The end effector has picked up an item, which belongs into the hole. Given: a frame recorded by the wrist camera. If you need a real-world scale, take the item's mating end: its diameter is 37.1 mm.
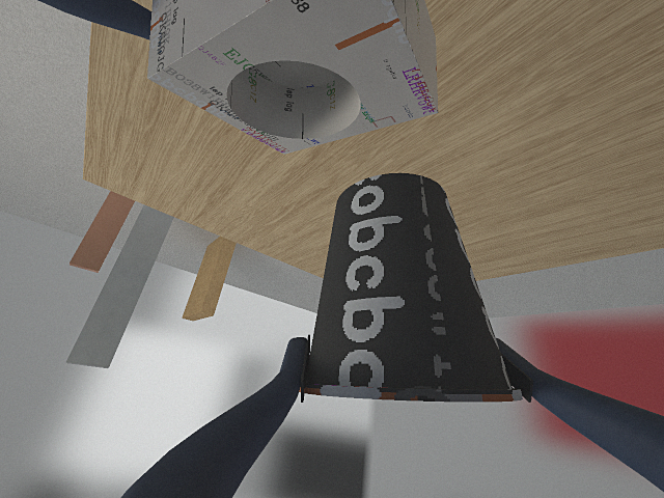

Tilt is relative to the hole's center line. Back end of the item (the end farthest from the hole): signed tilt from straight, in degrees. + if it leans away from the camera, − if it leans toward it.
-18.2°
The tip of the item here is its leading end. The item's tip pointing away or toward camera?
away
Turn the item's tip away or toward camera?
toward
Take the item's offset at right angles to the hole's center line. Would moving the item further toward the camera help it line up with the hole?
Yes
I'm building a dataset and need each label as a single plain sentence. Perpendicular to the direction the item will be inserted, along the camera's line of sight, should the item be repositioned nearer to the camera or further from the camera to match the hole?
It should be repositioned nearer to the camera.
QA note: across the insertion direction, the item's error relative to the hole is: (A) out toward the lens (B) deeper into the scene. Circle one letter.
B
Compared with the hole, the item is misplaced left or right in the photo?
Right
